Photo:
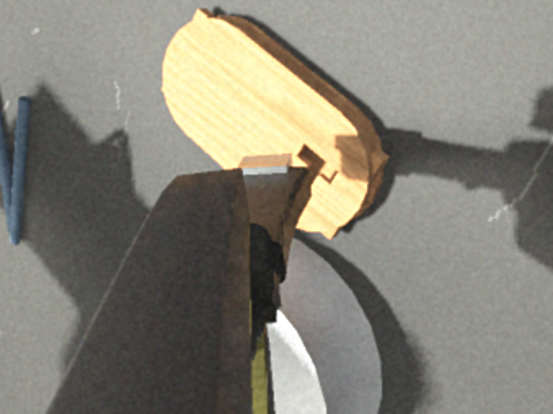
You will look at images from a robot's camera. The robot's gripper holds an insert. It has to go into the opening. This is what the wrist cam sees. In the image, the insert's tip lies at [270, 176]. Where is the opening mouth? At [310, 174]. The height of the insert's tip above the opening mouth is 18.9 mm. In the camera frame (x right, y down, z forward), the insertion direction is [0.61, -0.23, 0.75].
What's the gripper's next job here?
Swing the insert's back end 14.7 deg toward the top of the picture and 20.5 deg further from the camera, pivoting on its tip. Twist it 36.5 deg clockwise, as seen from its back end. Shift the insert 3 mm toward the bottom of the picture and 4 mm further from the camera. Then slide it straight in.
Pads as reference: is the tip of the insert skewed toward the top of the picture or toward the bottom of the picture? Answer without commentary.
down
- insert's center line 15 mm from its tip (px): [257, 204]
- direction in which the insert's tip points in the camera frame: [0.22, -0.33, 0.92]
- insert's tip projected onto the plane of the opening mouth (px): [319, 156]
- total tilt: 25.0 deg
